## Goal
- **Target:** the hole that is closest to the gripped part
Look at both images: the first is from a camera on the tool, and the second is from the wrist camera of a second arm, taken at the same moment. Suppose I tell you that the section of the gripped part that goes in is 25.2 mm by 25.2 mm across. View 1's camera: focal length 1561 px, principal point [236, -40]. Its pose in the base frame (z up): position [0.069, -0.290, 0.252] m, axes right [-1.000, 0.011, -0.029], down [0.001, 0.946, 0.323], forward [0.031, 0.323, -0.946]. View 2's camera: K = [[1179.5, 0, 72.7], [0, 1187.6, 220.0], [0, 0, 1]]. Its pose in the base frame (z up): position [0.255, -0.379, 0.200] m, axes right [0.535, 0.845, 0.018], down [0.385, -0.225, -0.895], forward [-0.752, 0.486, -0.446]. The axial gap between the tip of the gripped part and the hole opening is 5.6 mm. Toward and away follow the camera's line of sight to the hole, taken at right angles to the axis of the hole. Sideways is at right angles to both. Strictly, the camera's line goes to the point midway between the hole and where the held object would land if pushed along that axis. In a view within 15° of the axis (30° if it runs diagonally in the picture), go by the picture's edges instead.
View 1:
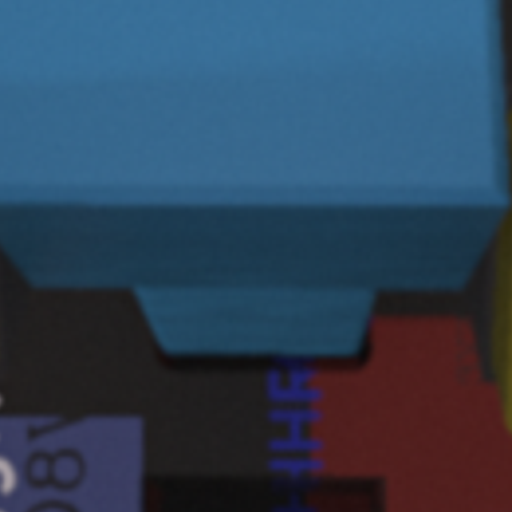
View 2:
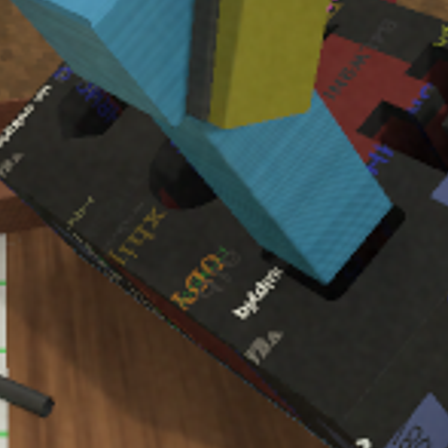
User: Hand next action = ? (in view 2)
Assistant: It's lined up and straight, so guide it straight in.
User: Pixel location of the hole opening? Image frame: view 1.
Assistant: [263, 262]
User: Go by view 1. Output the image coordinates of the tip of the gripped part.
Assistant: [260, 254]
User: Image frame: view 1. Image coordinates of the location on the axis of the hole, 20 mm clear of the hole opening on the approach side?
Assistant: [261, 229]
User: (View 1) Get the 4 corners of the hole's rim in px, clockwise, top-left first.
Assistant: [159, 157], [369, 157], [373, 373], [153, 371]
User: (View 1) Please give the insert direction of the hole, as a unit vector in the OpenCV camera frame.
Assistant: [0.03, 0.38, 0.93]
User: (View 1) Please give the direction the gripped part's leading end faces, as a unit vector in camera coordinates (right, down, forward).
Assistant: [0.03, 0.38, 0.93]
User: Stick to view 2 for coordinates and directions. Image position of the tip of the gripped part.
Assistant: [322, 223]
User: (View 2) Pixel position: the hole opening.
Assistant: [330, 235]
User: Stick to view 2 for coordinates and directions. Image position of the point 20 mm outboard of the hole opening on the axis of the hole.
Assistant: [297, 190]
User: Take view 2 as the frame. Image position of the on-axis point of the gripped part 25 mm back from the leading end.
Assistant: [278, 165]
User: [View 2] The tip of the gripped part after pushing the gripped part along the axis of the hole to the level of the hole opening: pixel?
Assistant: [331, 235]
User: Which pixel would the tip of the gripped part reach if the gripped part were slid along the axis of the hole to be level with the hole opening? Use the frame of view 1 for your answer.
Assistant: [261, 262]
